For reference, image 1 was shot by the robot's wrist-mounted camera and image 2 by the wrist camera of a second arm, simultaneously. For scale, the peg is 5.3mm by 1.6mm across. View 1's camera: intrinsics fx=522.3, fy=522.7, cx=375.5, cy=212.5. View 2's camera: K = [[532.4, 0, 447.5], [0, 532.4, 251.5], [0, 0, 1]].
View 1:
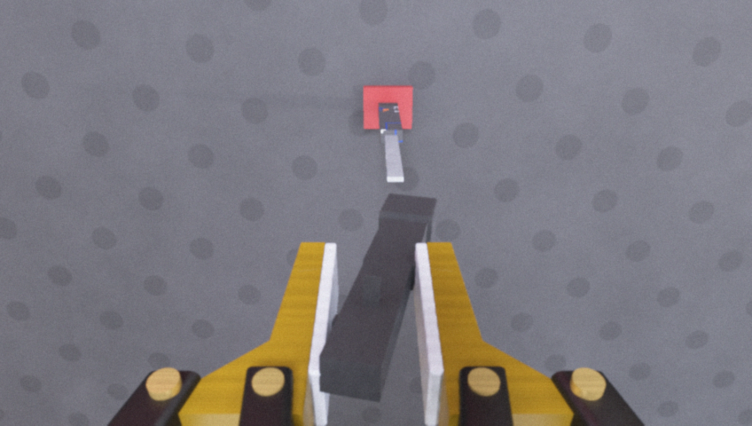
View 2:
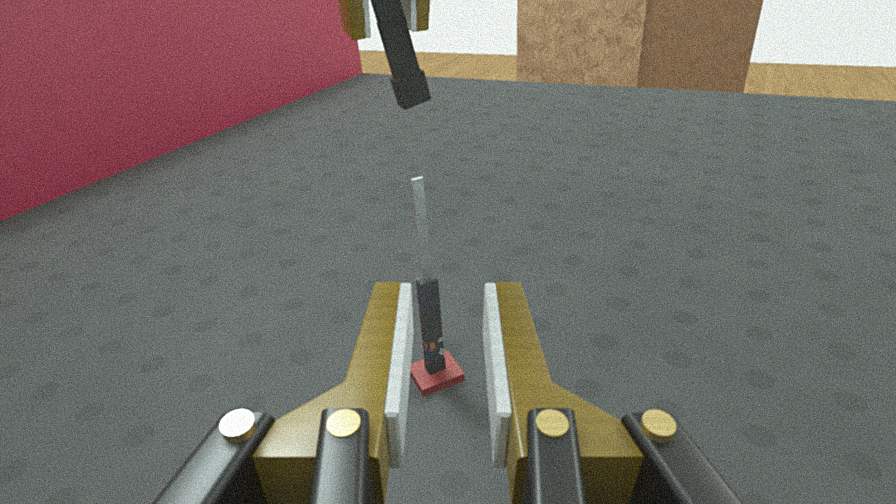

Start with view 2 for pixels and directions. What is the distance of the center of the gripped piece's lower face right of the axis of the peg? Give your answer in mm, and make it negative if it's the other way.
2.1

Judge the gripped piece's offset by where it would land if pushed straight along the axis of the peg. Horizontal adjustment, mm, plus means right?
-2.1 mm

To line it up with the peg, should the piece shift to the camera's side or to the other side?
the camera's side

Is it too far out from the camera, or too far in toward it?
Too far out from the camera, 3.3 mm.

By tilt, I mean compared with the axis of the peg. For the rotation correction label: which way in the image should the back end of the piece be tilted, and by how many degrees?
Right, 11°

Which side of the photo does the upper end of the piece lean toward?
The left.

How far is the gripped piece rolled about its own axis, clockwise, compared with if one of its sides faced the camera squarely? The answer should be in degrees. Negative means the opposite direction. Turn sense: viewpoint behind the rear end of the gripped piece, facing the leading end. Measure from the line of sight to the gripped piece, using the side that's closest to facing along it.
-16

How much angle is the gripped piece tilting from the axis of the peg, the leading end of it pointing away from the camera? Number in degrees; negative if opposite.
5

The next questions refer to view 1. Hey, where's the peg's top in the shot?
(395, 179)

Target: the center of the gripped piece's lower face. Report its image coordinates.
(411, 211)

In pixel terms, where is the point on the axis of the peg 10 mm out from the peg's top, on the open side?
(396, 189)

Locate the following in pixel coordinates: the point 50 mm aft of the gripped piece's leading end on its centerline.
(372, 317)

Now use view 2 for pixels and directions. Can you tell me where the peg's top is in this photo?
(417, 178)

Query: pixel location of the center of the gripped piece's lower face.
(414, 102)

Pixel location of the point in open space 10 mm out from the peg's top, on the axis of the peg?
(415, 157)

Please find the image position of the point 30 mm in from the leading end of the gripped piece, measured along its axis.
(394, 31)

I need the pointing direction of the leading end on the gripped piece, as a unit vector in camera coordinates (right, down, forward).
[0.24, 0.78, 0.58]

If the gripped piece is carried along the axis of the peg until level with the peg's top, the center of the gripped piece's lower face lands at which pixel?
(421, 175)

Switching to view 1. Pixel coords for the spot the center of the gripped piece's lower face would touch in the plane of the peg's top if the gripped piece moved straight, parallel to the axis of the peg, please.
(405, 172)
